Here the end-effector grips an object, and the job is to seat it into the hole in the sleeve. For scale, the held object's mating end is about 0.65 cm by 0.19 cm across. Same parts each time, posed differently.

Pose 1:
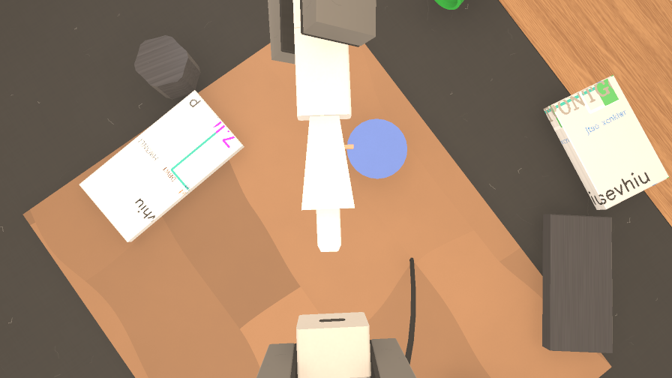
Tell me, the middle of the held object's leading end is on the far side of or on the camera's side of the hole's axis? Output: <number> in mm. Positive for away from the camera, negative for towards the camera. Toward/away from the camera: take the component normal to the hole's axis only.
0.0
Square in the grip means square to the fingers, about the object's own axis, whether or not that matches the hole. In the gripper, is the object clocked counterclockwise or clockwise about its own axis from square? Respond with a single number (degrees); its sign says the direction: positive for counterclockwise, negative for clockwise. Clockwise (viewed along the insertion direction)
-30
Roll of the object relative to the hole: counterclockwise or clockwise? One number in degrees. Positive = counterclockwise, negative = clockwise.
0
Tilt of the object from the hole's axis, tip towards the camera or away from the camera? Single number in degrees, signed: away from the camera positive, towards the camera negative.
0
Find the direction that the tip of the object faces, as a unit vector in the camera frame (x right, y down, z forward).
[0.04, 1.00, -0.05]
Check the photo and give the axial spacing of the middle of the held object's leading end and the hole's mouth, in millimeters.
18.4

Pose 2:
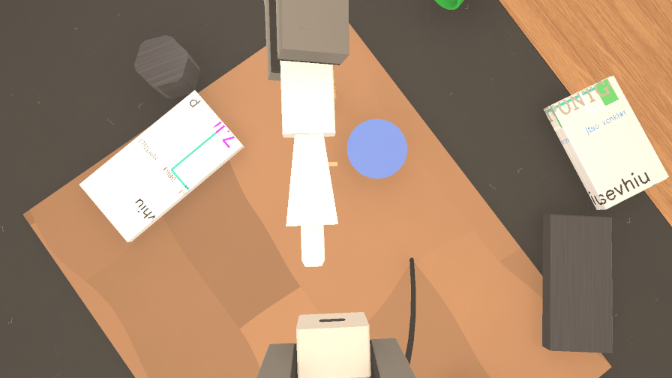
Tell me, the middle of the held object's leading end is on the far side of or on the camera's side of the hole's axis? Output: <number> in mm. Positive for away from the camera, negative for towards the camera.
3.2
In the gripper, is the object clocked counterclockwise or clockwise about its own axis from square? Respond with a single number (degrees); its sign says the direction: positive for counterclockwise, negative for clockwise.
-14
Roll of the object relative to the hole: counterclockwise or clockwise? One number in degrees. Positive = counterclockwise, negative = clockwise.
2
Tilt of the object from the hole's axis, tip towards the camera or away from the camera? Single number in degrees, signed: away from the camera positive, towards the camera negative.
0
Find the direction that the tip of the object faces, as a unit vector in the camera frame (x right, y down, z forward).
[0.04, 1.00, -0.05]
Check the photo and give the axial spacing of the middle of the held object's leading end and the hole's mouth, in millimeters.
14.2

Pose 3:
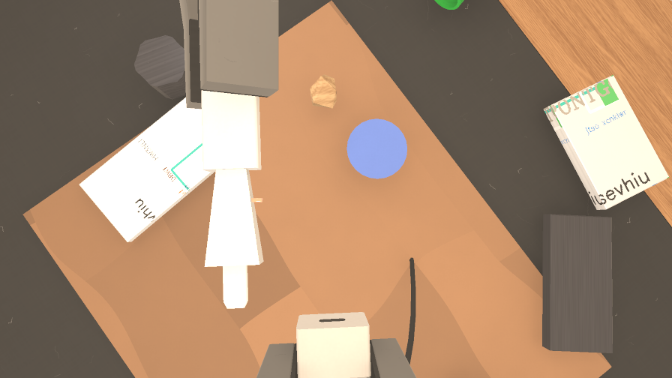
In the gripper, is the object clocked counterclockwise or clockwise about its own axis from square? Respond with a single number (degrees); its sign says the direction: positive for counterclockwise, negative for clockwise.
-29
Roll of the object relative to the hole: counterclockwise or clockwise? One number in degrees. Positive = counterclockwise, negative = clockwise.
-1
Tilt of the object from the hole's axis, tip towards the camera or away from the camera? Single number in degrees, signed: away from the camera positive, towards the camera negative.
0
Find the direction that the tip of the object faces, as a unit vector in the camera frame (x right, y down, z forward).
[0.04, 1.00, -0.05]
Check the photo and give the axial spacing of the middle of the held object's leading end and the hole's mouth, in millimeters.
4.7

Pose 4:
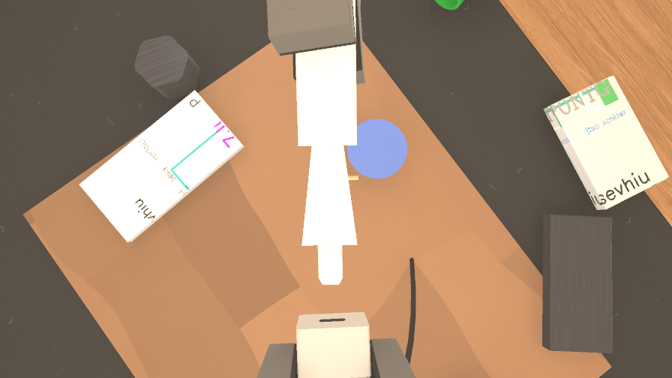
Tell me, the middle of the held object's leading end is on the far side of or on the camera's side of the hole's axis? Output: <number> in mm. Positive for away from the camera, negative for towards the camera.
-1.3
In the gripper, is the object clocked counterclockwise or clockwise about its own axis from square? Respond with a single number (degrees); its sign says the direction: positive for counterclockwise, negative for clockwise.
10
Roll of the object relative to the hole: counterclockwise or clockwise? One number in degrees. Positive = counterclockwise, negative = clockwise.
-3
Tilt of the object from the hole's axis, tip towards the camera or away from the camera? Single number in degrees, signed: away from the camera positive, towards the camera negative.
11
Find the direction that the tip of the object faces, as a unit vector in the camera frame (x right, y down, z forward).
[0.02, 0.99, 0.14]
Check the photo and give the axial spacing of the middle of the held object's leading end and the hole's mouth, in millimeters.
10.0

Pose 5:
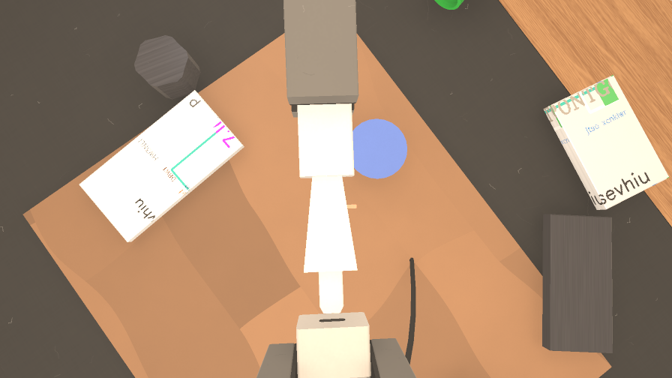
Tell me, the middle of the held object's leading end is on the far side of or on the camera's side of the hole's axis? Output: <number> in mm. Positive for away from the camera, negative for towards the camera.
0.0
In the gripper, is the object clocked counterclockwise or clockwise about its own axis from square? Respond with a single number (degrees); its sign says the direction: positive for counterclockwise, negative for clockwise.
0
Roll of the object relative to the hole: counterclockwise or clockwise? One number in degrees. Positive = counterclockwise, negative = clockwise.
0
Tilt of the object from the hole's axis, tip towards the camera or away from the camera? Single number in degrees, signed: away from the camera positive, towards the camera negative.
0
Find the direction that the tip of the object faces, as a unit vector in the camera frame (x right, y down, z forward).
[0.04, 1.00, -0.05]
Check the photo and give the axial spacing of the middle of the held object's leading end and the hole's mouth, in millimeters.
2.0

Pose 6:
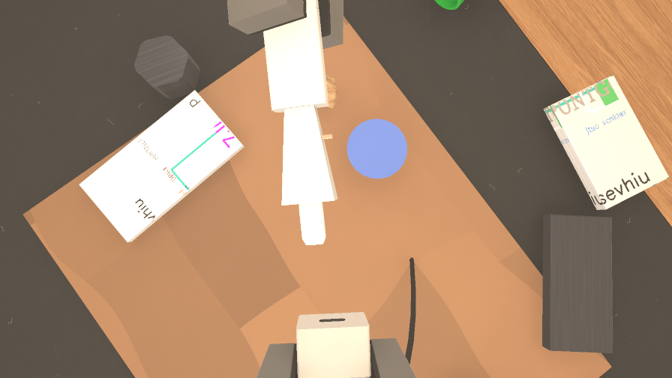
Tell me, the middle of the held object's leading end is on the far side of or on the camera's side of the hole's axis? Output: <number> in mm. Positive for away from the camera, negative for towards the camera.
-0.4
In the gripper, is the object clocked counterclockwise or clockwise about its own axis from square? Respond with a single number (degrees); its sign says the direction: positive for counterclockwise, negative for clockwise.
22
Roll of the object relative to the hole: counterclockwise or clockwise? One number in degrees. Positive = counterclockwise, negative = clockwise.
-10
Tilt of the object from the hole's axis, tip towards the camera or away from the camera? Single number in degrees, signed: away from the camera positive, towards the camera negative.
5
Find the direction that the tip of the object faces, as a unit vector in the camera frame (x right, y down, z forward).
[0.10, 0.99, 0.04]
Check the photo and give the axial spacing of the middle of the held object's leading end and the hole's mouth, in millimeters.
20.6

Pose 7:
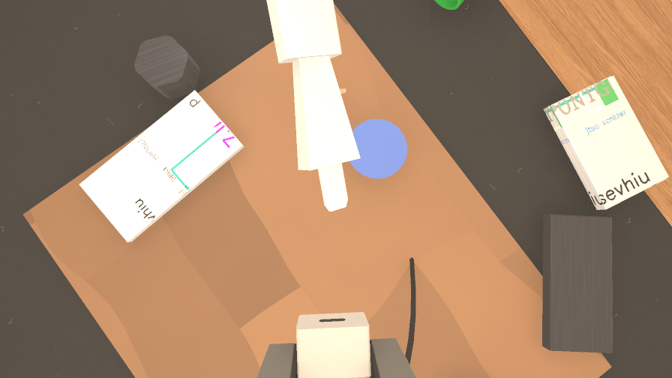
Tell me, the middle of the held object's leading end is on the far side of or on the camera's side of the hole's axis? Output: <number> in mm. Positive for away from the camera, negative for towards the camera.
-8.8
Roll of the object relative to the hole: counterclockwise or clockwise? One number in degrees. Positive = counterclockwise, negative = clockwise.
27
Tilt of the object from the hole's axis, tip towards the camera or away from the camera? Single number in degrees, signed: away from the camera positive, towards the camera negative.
13
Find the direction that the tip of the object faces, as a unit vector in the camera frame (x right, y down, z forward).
[0.17, 0.97, 0.18]
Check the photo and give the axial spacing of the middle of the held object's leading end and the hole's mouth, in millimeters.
30.0

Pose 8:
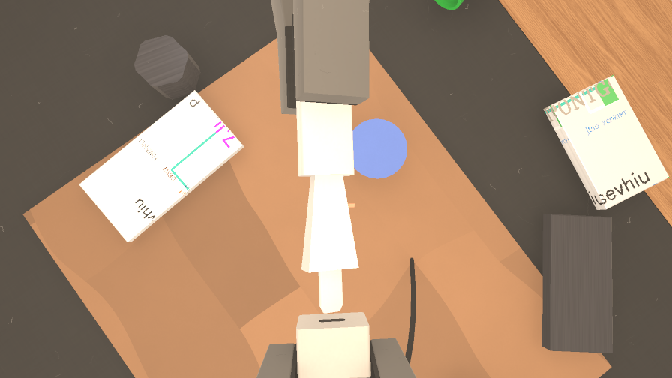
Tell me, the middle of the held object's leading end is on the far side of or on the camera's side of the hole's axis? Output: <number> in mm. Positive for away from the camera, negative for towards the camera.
0.0
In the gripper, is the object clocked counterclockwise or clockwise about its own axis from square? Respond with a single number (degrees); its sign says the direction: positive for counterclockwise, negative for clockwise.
0
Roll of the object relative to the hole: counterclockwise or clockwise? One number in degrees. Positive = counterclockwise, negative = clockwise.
20
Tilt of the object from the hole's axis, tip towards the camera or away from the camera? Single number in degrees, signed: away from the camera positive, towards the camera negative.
0
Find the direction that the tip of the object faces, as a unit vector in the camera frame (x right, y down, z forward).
[0.04, 1.00, -0.05]
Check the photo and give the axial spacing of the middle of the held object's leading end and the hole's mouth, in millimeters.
2.3
